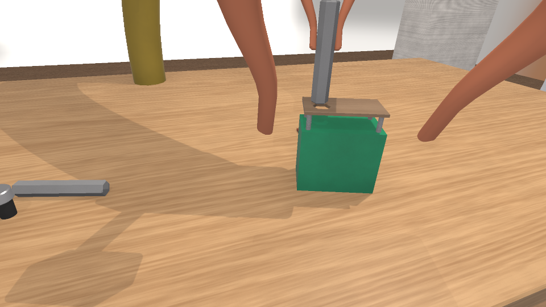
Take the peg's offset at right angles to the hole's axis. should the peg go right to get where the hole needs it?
yes
